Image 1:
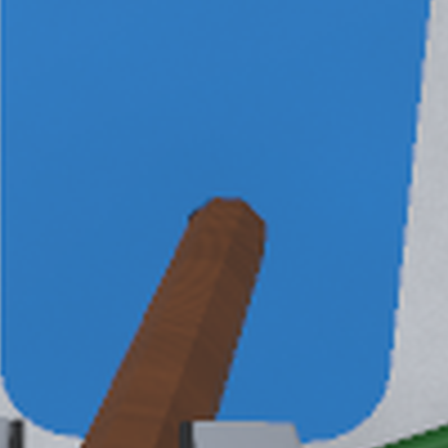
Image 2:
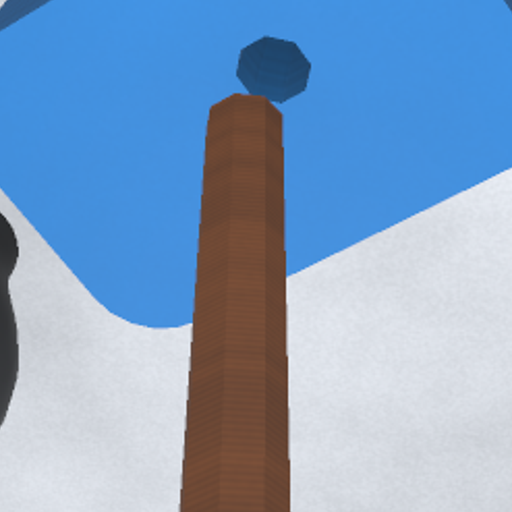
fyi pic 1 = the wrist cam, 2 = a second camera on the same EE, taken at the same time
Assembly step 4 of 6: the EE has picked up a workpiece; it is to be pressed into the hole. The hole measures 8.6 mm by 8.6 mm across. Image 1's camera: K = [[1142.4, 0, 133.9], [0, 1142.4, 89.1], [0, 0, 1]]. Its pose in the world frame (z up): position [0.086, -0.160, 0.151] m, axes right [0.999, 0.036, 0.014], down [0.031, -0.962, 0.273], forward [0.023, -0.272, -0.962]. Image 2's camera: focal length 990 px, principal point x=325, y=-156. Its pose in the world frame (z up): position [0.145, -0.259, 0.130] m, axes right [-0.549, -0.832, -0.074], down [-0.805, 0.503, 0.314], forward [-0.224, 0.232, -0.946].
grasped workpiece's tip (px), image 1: x=228, y=234
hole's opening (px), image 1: x=223, y=231
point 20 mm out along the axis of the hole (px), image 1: x=240, y=309
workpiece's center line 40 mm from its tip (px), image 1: x=154, y=427
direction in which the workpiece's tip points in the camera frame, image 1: [0.22, -0.25, 0.94]
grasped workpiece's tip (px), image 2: x=244, y=121
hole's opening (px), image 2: x=273, y=70
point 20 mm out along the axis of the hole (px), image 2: x=248, y=175
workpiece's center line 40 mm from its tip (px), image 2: x=234, y=500
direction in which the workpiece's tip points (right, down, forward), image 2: [-0.05, -0.50, 0.87]
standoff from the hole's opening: 7.9 mm
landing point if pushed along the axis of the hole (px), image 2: x=254, y=83
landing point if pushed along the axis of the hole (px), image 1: x=222, y=207

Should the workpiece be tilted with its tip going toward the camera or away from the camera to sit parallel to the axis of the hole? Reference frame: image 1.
toward

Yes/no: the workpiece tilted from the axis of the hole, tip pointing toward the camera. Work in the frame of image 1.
no

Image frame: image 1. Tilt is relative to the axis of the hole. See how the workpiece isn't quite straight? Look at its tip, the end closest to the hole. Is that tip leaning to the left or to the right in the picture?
Right

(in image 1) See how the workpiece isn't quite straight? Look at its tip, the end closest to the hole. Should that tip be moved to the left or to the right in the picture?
Left

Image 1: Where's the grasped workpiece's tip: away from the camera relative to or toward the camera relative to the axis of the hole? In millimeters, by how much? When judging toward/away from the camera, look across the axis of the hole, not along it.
toward, 3.0 mm

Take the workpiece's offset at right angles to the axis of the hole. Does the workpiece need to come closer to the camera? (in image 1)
No.
